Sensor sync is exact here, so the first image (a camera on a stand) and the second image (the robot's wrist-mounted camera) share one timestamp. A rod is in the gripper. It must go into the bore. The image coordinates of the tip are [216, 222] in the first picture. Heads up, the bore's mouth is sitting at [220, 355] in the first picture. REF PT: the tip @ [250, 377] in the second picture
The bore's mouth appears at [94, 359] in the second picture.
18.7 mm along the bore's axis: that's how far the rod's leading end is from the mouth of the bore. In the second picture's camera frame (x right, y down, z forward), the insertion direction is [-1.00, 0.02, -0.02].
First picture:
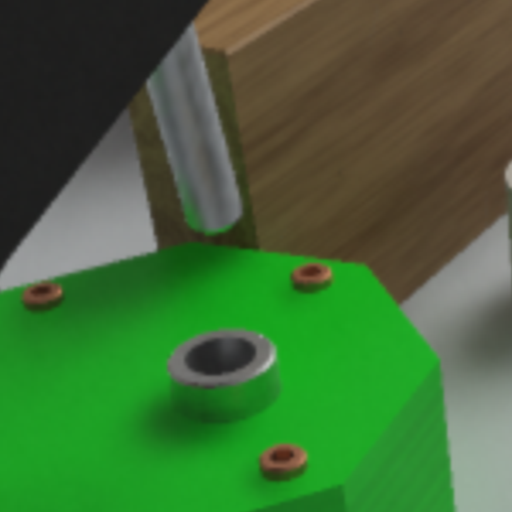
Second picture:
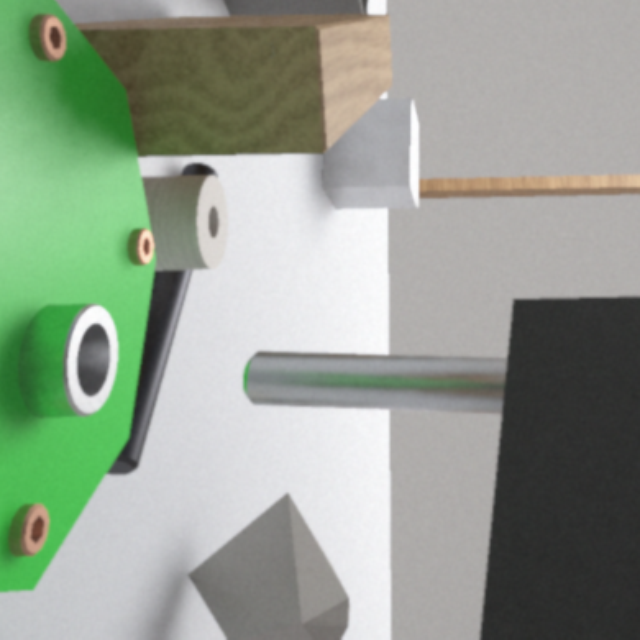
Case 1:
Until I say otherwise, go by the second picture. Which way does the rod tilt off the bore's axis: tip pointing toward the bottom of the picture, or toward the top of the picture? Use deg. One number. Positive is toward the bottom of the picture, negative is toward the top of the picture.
-3
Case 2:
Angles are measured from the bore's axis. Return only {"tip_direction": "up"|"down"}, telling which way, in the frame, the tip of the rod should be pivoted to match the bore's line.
{"tip_direction": "down"}
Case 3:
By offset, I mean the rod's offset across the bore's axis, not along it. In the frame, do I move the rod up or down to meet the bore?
up
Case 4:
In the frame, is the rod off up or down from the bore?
down
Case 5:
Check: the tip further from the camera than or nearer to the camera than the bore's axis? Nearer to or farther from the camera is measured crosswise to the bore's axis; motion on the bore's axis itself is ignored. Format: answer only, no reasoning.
Further
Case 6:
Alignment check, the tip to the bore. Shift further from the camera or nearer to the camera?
Nearer
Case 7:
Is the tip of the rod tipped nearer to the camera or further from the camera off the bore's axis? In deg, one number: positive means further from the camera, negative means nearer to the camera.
6
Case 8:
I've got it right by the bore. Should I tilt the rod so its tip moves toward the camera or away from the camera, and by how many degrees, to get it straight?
Tip toward the camera, 6°
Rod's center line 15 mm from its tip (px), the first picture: [184, 107]
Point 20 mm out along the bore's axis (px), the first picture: [192, 208]
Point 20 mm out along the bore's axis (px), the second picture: [258, 355]
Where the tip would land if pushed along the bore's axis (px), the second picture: [98, 380]
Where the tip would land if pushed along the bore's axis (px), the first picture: [241, 359]
